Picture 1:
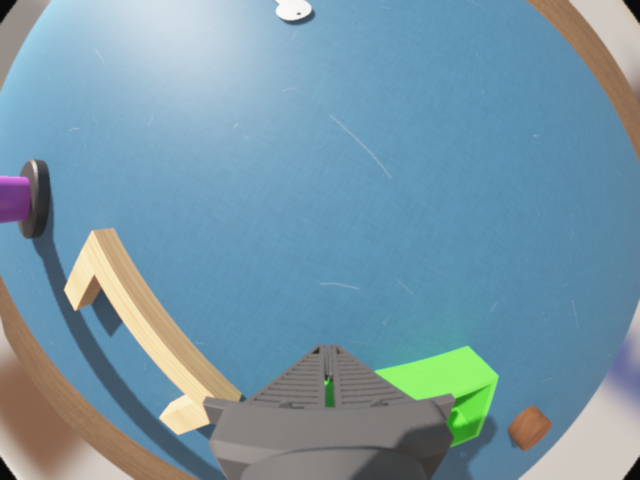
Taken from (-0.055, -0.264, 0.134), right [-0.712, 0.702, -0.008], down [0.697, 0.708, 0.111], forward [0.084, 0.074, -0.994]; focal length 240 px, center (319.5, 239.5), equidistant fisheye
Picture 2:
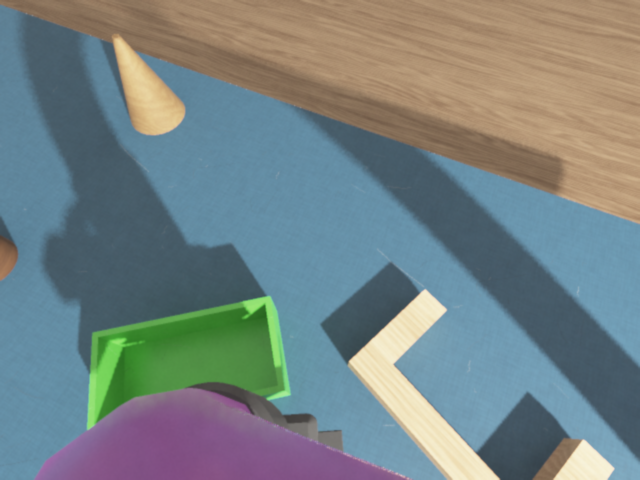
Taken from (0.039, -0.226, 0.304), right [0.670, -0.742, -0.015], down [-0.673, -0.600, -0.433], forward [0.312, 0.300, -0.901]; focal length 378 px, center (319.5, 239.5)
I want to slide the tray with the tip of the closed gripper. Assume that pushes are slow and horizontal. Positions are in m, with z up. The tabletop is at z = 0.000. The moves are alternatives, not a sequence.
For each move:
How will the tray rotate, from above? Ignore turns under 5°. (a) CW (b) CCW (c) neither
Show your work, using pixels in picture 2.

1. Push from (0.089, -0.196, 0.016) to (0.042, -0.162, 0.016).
Center of mass: (196, 365)
Path: (340, 336) to (262, 353)
Looking along the push, its line passes 0.001 m left of the center of mass.
That leaves almost no lever to turn it.
Answer: c

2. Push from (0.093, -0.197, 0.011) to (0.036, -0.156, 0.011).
Center of mass: (196, 365)
Path: (344, 335) to (254, 354)
The line of the push goes through the center of mass.
That leaves almost no lever to turn it.
Answer: c
